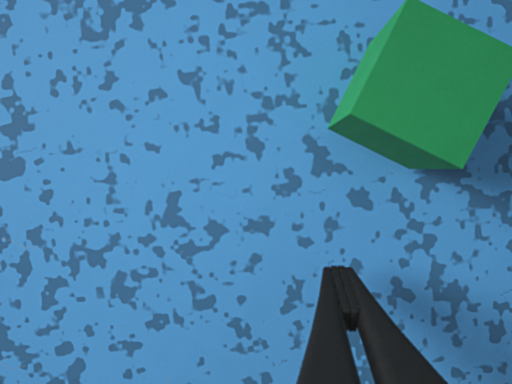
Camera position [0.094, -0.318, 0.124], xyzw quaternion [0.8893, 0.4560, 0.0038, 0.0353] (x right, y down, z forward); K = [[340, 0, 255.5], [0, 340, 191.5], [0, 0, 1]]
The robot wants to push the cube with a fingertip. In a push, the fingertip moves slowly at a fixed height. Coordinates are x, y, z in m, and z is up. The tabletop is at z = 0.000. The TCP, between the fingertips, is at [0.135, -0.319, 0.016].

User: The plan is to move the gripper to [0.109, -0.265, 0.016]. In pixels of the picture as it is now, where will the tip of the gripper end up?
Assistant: [432, 108]

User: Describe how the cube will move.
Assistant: It slides, and turns counterclockwise by about 35° (seen from above).
